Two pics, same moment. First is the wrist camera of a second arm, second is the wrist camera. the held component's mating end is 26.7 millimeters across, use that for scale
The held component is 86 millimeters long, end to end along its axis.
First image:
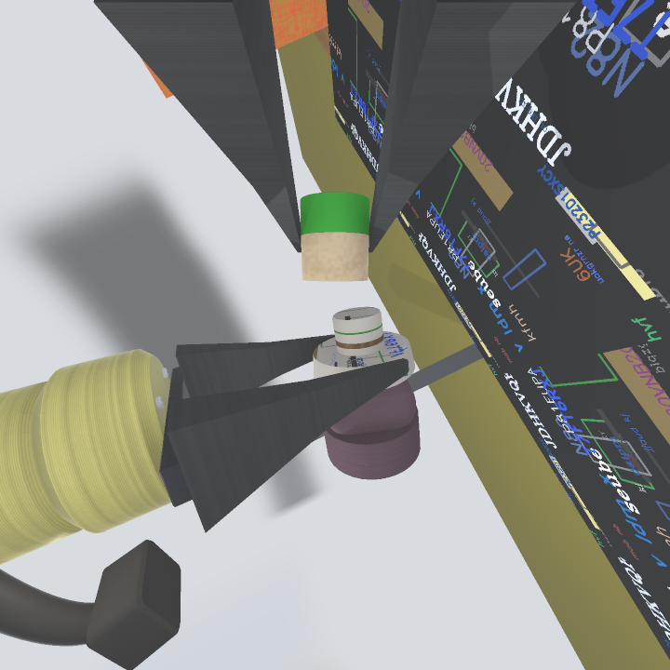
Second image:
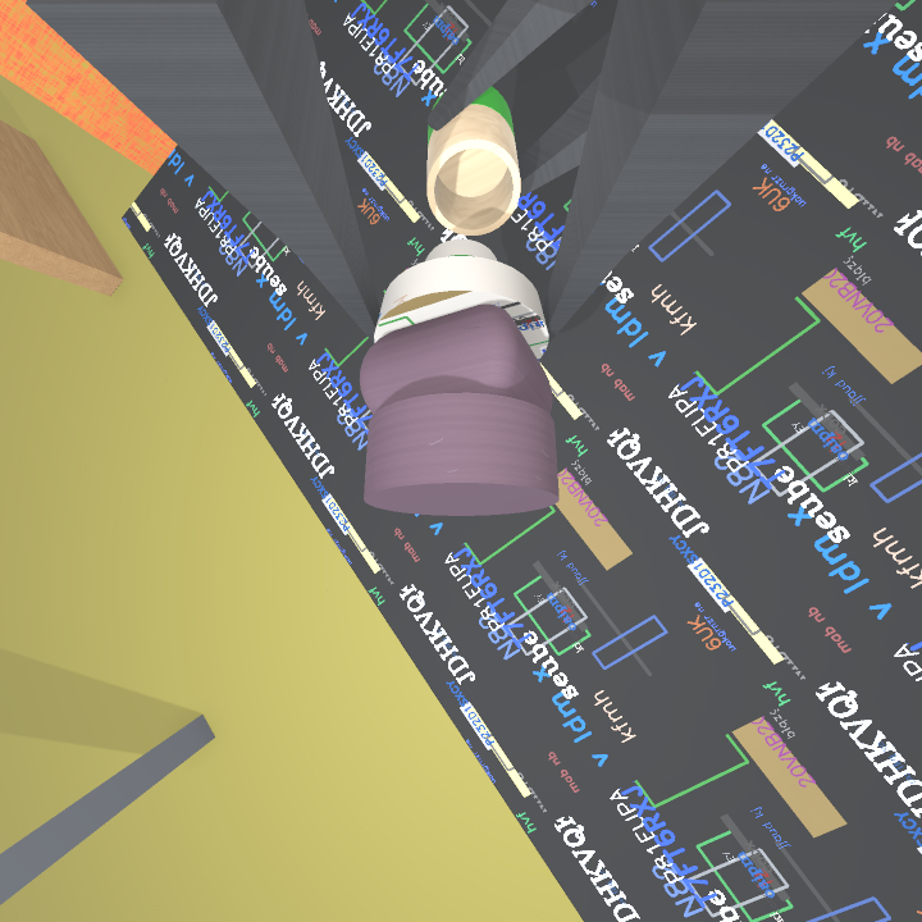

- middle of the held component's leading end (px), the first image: (356,312)
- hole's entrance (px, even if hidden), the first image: (335,280)
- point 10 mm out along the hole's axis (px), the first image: (335,300)
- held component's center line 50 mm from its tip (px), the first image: (366,393)
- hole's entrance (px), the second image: (473,192)
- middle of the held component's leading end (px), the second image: (461,266)
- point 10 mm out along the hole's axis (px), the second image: (474,211)
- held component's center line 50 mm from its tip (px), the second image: (461,394)
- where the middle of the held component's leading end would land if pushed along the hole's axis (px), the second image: (460,233)
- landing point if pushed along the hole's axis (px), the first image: (356,279)

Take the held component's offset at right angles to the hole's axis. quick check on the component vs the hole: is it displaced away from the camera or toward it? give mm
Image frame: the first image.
away from the camera, 11.3 mm

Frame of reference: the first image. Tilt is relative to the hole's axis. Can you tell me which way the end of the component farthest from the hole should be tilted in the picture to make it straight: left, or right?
Left

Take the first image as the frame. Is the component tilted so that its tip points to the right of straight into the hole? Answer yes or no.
no

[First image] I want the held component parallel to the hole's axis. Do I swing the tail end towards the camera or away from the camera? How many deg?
towards, 5.9°

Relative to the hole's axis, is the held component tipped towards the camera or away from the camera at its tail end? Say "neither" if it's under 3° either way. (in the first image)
away
